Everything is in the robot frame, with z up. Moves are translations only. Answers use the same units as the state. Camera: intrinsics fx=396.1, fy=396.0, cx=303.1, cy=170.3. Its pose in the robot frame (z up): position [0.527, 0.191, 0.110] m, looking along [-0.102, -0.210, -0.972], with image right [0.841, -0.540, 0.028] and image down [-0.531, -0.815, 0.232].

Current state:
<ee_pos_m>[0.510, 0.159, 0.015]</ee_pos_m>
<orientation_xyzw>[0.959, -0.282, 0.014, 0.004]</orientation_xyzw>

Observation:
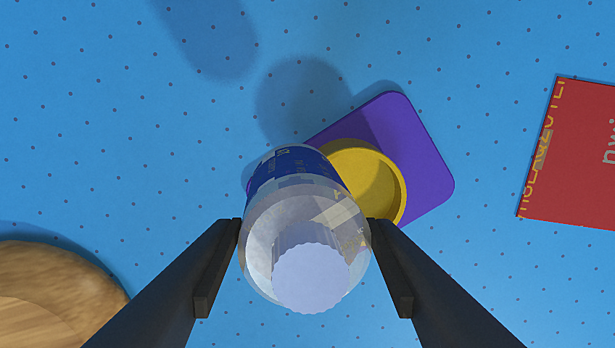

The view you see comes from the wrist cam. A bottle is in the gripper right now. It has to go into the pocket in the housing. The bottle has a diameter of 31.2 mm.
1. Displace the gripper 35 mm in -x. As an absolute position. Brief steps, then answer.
Now at [0.510, 0.159, 0.015]
Move by [-0.035, 0.000, 0.000]
x: 0.510 - 0.035 = 0.475
y: 0.159 + 0.000 = 0.159
z: 0.015 + 0.000 = 0.015
So: [0.475, 0.159, 0.015]

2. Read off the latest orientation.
[0.959, -0.282, 0.014, 0.004]
